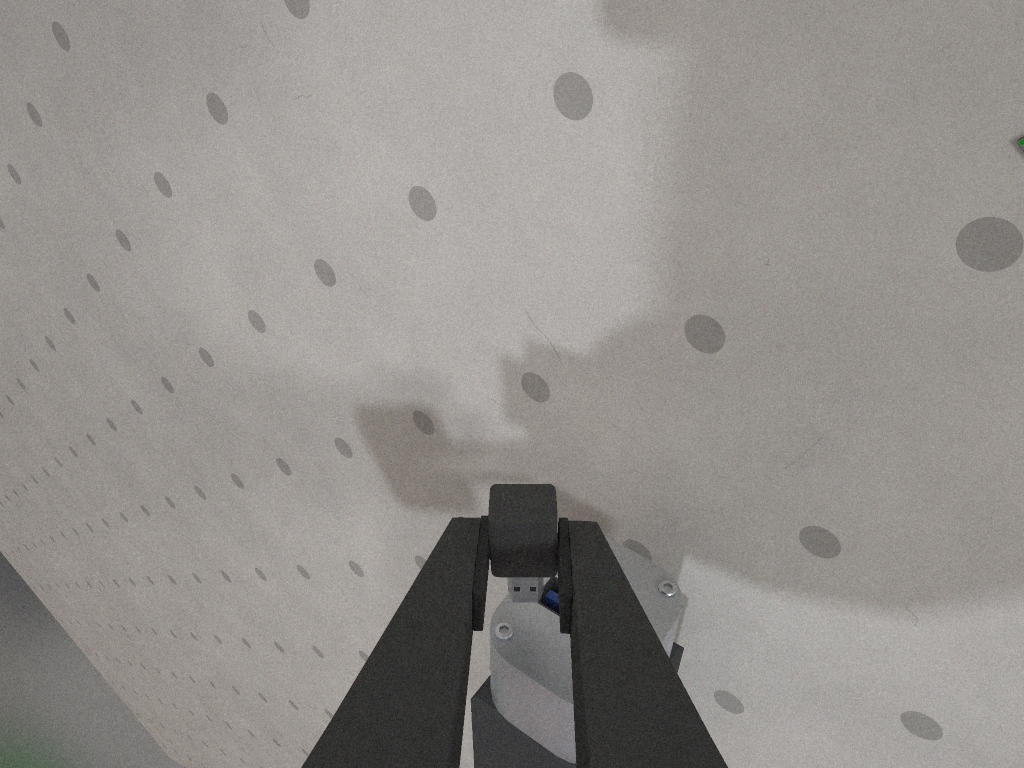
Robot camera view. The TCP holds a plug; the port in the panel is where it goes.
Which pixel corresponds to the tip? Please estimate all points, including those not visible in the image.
[525, 588]
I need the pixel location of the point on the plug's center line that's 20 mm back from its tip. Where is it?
[523, 536]
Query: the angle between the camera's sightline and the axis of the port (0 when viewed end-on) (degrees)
35
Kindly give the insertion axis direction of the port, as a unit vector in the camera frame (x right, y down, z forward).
[-0.01, 0.77, 0.64]
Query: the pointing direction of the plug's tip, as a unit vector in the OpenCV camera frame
[0.04, 0.73, 0.69]
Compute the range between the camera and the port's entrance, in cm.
19.5 cm
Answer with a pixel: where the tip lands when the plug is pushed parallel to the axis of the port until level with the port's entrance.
[525, 617]
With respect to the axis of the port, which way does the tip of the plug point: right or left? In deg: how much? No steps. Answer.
2 degrees right
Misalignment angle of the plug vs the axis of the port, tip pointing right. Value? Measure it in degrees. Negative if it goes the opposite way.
2
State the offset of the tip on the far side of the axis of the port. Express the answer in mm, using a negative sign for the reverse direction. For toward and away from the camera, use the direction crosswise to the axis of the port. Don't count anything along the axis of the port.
-6.2
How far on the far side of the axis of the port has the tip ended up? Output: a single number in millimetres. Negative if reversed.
-6.2
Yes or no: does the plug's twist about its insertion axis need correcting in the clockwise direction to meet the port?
Yes
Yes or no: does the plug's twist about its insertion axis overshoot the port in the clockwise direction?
No
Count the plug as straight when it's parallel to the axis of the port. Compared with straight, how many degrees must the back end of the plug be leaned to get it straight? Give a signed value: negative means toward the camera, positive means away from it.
+4°
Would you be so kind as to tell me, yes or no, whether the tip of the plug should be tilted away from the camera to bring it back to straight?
No
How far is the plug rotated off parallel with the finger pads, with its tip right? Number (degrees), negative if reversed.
2
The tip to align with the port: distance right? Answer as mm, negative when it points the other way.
7.8
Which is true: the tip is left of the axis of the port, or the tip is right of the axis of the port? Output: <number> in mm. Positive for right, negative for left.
-7.8
